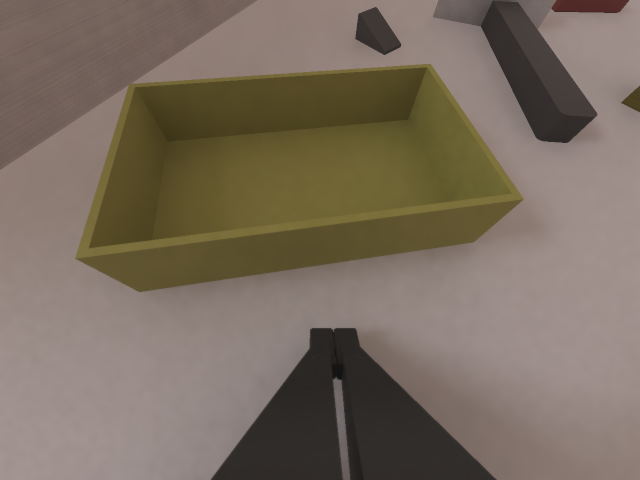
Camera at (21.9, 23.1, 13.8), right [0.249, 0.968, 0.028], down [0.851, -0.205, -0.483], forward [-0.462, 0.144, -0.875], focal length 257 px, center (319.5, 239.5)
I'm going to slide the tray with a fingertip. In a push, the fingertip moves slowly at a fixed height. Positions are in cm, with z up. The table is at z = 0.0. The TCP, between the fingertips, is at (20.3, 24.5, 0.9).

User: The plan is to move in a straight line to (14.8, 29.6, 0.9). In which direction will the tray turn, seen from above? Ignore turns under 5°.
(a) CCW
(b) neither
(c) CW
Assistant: a
